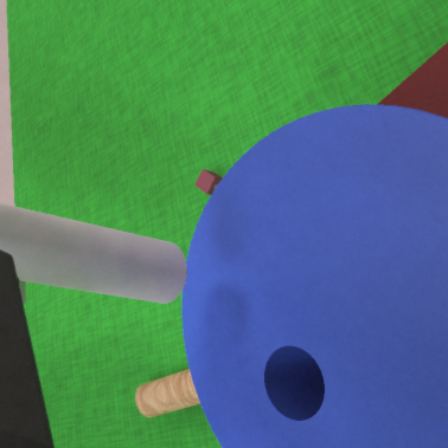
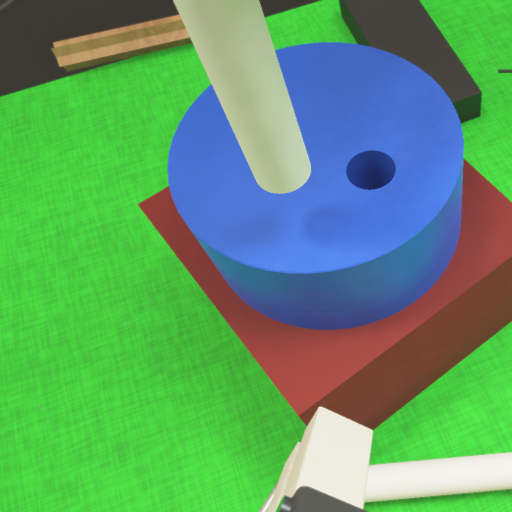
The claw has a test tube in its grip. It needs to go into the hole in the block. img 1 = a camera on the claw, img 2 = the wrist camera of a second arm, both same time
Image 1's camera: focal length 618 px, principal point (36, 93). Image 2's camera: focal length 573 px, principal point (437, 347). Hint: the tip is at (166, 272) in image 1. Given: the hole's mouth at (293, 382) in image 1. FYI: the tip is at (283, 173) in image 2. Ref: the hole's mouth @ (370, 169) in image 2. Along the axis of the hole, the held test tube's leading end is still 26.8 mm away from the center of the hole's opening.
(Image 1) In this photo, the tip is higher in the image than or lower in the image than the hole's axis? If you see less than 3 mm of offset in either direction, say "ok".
Higher
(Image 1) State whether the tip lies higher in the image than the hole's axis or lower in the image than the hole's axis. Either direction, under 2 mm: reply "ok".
Higher
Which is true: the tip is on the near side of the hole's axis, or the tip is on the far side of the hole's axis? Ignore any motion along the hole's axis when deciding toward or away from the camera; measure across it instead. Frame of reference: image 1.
Far side
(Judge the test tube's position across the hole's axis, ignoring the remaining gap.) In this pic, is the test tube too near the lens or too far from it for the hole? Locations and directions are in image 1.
Too far
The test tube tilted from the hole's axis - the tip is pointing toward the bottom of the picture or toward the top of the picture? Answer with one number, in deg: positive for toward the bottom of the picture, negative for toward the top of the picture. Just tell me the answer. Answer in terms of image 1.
0
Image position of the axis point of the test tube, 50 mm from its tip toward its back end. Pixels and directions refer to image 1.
(22, 244)
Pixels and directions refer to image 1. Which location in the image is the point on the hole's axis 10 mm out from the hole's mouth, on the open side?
(269, 380)
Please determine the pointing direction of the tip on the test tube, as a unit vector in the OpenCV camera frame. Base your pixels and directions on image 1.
[0.82, 0.28, 0.49]
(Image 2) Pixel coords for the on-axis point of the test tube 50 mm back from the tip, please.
(226, 23)
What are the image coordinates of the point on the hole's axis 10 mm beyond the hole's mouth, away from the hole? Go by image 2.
(367, 150)
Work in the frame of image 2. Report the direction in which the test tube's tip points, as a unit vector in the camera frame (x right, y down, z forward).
[0.02, 0.40, 0.92]
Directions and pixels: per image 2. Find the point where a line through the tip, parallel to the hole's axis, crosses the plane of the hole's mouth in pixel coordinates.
(303, 224)
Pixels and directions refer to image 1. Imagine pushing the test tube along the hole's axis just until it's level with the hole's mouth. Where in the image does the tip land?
(228, 284)
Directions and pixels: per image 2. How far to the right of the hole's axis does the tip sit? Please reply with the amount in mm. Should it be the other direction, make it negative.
-28
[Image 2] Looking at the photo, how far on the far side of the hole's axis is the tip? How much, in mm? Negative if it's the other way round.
-17
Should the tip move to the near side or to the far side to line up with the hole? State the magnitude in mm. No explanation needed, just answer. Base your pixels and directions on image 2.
Far side, 17 mm
